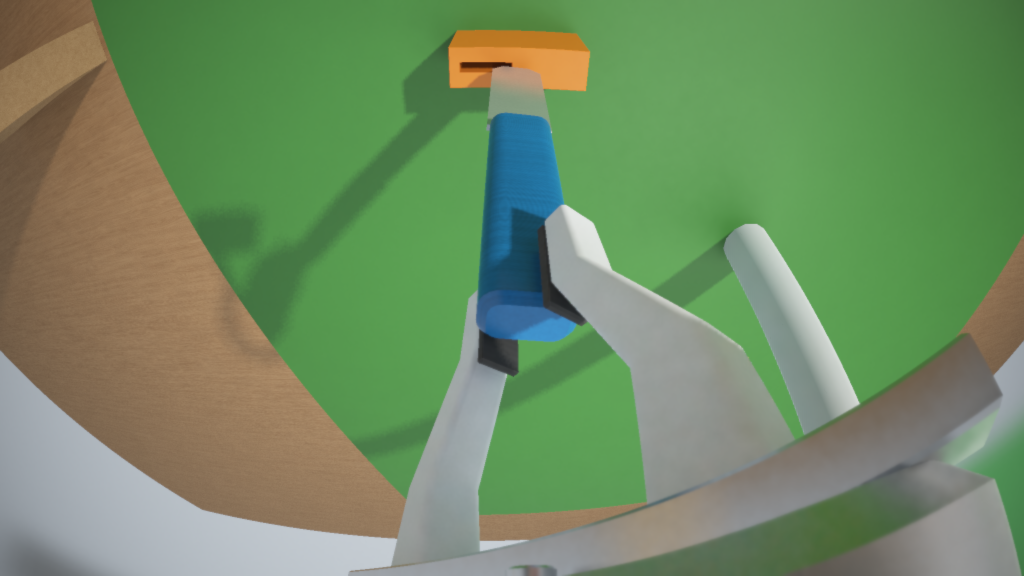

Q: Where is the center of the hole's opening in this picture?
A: (485, 67)
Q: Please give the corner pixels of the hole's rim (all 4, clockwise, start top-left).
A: (459, 62), (512, 62), (512, 72), (459, 72)
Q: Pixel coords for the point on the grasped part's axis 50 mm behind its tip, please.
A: (517, 105)
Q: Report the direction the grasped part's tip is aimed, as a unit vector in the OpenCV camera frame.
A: [0.00, -0.72, 0.69]
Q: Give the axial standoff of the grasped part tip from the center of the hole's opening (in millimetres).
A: 1.4 mm
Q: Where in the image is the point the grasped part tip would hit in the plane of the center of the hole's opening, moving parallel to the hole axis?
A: (515, 67)
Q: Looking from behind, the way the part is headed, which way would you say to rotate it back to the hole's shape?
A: Counterclockwise.
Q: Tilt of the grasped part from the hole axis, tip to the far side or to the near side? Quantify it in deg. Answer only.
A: Near side, 1°
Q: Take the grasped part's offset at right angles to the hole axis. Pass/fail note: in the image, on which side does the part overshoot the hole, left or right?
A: Right
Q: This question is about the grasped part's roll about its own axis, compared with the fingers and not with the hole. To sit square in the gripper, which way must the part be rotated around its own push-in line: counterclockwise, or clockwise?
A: It must be rotated clockwise, by 30 degrees.
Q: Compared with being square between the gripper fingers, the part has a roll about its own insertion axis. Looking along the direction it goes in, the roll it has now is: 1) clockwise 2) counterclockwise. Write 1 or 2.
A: 2
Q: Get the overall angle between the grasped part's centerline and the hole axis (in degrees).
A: 1°
